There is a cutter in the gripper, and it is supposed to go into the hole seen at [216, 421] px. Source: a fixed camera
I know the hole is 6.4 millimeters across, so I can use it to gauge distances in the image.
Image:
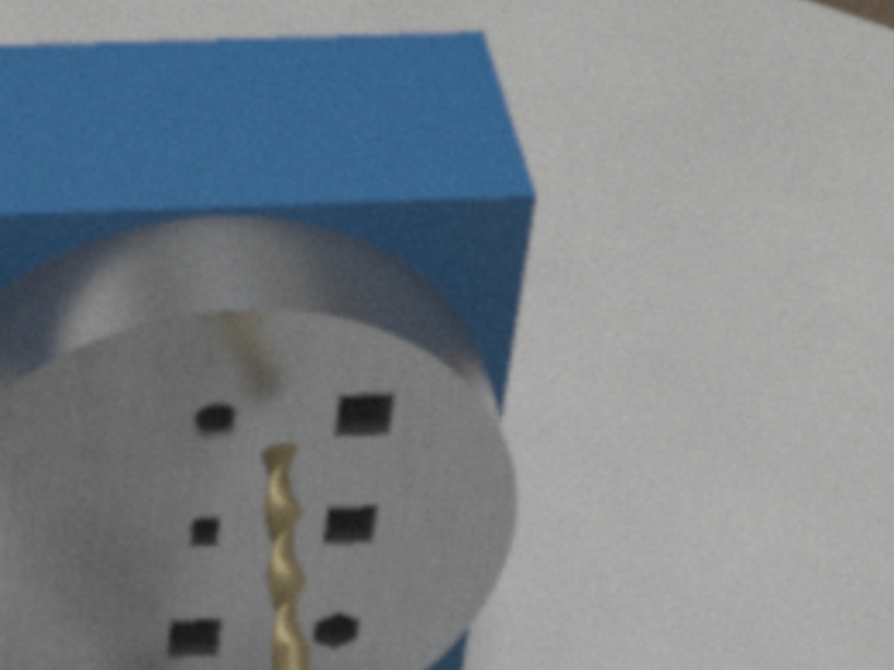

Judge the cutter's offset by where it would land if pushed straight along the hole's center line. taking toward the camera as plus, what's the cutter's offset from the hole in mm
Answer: -2.3 mm

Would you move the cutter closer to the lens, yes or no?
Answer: Yes

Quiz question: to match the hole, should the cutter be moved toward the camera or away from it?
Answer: Toward it

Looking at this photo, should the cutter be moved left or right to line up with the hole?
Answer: It should be moved left.

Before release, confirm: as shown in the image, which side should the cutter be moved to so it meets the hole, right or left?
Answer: Left

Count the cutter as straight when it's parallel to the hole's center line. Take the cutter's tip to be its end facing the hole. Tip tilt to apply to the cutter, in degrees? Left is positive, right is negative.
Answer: +7°

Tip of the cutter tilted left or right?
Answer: Right

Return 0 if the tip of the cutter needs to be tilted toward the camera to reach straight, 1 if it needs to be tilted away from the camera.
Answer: 0

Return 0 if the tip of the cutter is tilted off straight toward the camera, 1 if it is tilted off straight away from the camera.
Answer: 1

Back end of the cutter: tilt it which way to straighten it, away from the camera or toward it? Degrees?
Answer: Away from the camera, 2°
